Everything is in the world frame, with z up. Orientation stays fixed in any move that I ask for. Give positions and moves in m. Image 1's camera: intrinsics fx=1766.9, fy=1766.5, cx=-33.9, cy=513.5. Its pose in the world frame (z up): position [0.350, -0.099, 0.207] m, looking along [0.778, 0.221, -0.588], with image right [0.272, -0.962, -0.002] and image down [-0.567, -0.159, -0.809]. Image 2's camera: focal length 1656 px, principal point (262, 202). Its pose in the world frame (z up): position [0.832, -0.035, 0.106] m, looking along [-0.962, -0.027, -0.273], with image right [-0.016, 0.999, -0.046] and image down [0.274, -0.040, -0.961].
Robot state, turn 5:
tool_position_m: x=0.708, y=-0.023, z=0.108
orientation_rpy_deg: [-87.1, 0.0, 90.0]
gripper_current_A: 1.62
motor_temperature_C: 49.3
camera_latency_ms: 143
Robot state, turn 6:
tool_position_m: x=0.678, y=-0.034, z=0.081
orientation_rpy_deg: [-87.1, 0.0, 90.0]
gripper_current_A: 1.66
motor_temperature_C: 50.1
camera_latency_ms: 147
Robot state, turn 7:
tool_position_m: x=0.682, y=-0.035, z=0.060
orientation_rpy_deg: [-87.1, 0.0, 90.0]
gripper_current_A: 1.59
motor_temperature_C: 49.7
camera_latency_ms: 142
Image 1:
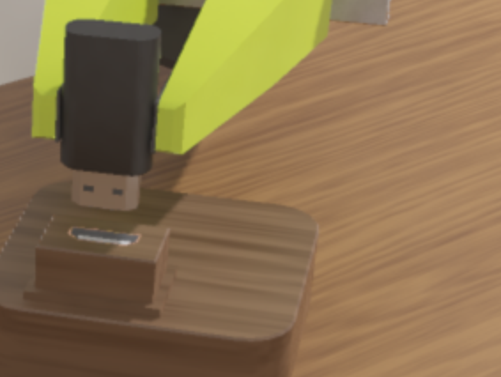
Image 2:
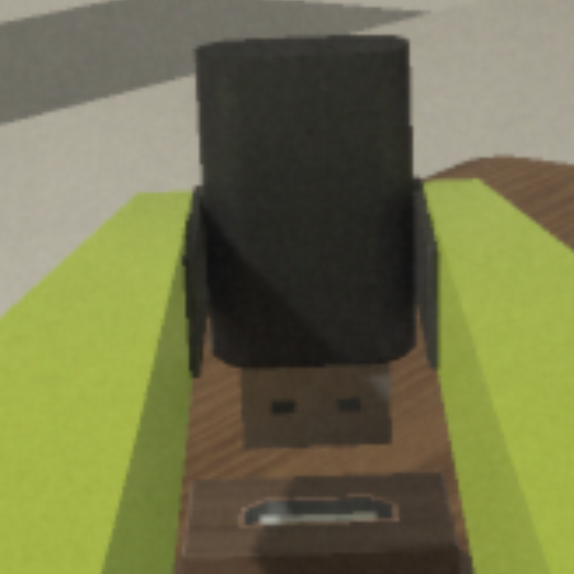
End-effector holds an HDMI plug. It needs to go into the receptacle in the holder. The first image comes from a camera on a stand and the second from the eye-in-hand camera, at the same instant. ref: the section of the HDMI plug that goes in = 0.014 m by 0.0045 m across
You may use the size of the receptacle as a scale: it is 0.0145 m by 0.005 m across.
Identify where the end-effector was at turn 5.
x=0.708, y=-0.023, z=0.108
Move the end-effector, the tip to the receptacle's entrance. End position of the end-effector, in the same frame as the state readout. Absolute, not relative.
x=0.682, y=-0.035, z=0.052
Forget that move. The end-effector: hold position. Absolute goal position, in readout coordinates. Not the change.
x=0.682, y=-0.035, z=0.060
